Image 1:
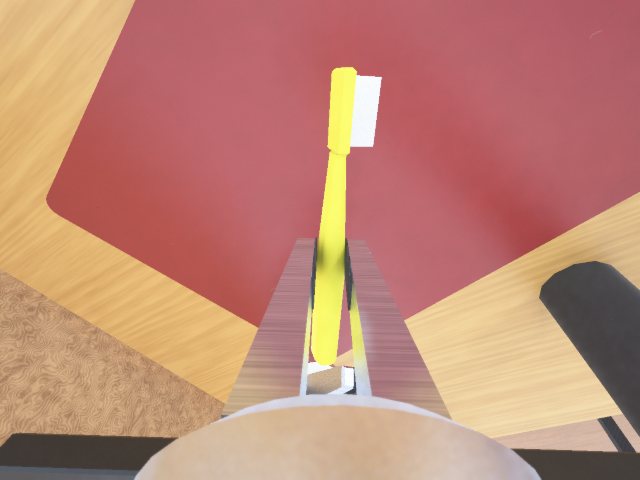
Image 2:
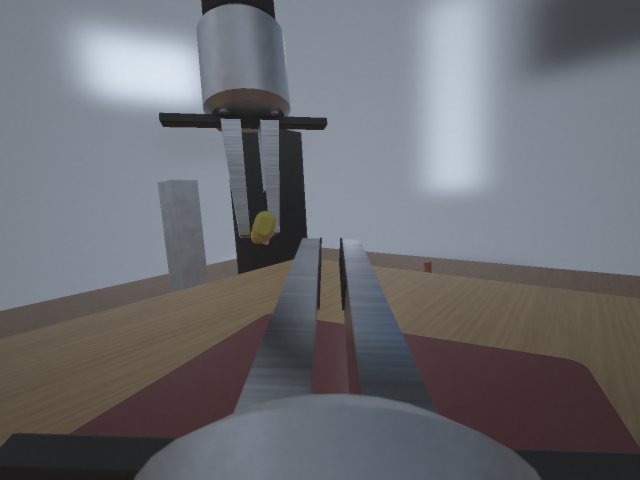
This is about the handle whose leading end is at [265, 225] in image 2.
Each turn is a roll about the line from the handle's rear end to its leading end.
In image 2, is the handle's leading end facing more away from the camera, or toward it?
Toward

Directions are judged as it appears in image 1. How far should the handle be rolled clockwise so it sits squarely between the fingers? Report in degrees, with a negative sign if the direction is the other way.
19
